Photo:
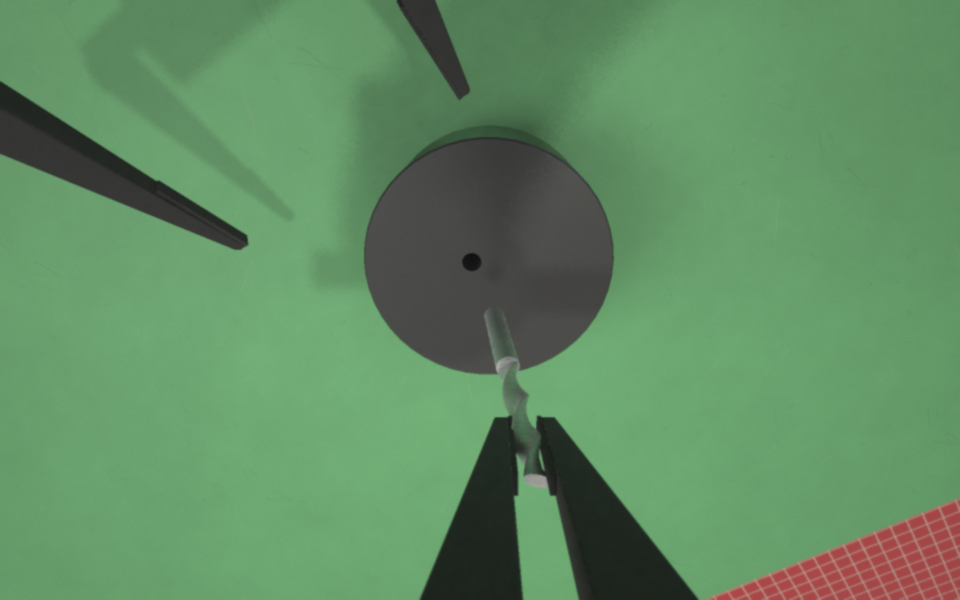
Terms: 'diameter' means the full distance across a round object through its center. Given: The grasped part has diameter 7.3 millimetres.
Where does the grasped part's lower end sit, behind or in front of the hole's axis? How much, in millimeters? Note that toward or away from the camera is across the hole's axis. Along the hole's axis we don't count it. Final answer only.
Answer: Behind, 13 mm
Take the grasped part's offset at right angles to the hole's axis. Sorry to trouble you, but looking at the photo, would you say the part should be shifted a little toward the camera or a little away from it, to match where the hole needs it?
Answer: toward
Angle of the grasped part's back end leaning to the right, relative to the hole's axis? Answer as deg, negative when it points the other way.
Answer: 6
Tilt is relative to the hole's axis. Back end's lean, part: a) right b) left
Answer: a
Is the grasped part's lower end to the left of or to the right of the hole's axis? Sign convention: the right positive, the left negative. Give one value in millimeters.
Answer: 9
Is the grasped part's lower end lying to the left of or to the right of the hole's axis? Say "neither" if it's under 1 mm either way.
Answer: Right
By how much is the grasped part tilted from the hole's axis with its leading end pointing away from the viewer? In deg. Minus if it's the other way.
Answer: 1
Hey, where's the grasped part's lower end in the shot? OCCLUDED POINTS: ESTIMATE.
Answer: [493, 314]
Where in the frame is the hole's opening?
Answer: [471, 262]
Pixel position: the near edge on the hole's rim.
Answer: [472, 252]
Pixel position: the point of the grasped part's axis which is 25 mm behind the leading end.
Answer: [502, 345]
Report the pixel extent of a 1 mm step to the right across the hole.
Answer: 2.5
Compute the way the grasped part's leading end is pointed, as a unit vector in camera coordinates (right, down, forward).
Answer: [-0.09, -0.39, 0.92]
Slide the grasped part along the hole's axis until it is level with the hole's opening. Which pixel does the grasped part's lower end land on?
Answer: [493, 292]
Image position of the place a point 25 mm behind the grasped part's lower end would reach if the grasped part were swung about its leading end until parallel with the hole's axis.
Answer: [494, 345]
